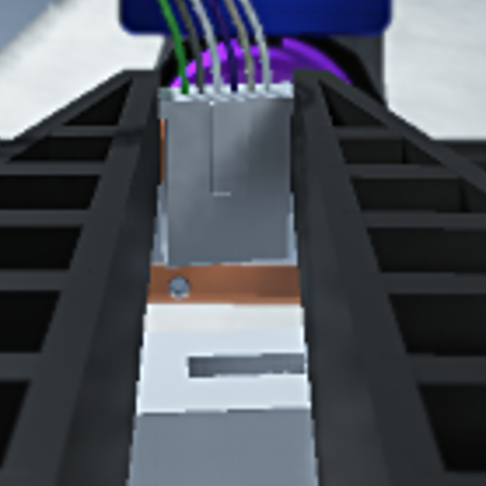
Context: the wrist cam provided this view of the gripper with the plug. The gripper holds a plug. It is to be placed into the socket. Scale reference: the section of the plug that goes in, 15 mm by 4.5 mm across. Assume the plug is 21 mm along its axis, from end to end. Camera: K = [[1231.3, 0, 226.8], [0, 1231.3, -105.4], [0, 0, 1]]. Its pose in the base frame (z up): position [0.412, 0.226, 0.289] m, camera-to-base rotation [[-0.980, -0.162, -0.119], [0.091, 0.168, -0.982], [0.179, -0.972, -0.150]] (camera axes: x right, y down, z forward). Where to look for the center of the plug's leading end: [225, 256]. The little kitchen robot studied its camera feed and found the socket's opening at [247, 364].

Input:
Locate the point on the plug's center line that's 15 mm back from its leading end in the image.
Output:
[225, 140]
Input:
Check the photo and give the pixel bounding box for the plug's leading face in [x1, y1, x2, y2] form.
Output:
[162, 244, 288, 268]
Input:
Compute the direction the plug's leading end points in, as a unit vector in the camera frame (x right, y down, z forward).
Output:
[-0.01, 0.98, 0.18]
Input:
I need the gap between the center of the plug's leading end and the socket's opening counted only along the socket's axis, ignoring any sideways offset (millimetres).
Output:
17.3
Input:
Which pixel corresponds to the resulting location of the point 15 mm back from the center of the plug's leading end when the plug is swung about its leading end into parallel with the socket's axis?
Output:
[225, 140]
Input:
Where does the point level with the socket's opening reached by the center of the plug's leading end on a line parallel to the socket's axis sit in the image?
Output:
[224, 384]
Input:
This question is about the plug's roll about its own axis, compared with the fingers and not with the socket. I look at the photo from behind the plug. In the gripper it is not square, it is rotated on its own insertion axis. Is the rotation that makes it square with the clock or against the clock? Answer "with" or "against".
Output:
with
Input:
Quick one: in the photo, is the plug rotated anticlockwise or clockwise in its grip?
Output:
It's rotated anticlockwise in its grip.
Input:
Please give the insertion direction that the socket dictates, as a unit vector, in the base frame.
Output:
[-0.17, -0.01, -0.98]
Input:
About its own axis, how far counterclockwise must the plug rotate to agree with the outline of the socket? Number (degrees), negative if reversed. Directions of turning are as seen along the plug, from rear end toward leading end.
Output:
-3.1
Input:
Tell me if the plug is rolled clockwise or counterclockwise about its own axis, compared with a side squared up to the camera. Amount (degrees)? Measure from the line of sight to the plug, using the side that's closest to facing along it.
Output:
7.7° counterclockwise
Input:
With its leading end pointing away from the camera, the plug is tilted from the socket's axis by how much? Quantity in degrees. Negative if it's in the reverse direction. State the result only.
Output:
0.0
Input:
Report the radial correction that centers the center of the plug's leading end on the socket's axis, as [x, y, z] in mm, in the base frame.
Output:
[-3.3, -4.2, 0.6]
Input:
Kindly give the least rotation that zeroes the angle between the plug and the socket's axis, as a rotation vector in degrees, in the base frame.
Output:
[0, 0, 0]
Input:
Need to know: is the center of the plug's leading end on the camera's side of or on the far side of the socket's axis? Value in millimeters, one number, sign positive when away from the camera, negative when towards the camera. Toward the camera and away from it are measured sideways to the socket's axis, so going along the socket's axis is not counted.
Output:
-4.5
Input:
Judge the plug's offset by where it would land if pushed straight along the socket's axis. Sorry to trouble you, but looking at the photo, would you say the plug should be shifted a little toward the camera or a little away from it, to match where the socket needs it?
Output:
away
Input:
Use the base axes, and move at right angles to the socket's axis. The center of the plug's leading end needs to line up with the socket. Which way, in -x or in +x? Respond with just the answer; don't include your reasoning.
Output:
-x
